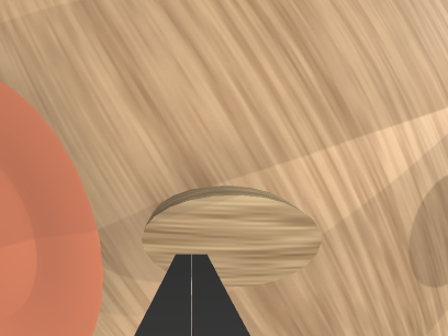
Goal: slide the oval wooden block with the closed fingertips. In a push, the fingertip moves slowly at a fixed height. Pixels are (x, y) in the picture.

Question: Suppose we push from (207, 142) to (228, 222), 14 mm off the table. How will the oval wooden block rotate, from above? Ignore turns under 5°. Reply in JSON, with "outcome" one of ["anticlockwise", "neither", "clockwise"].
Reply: {"outcome": "neither"}
